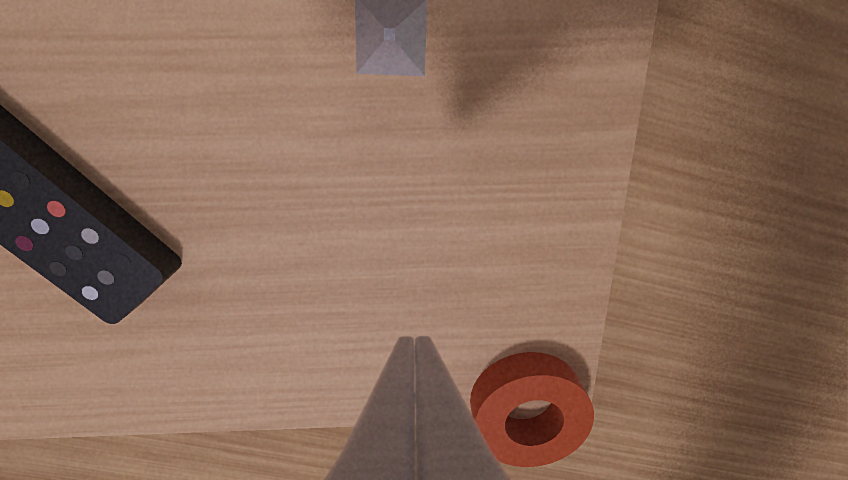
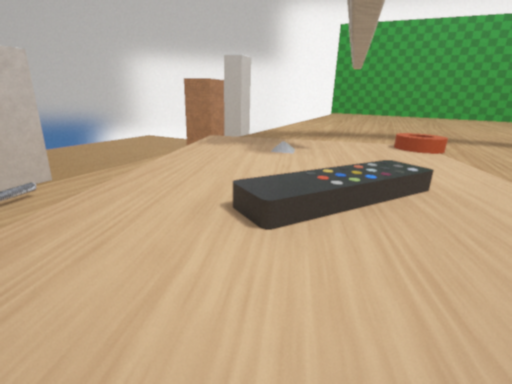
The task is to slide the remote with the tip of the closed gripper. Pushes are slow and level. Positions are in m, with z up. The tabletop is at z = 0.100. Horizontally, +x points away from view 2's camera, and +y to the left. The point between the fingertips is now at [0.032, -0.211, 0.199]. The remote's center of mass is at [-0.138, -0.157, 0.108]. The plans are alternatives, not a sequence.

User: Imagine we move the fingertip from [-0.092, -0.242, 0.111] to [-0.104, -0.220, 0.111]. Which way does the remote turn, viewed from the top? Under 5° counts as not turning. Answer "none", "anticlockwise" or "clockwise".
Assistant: none

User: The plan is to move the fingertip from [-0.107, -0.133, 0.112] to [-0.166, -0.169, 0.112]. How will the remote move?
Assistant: It slides, and turns counterclockwise by about 30° (seen from above).

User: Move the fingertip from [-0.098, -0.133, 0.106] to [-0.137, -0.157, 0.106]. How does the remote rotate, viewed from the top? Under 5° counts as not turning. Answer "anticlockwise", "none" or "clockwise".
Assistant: none
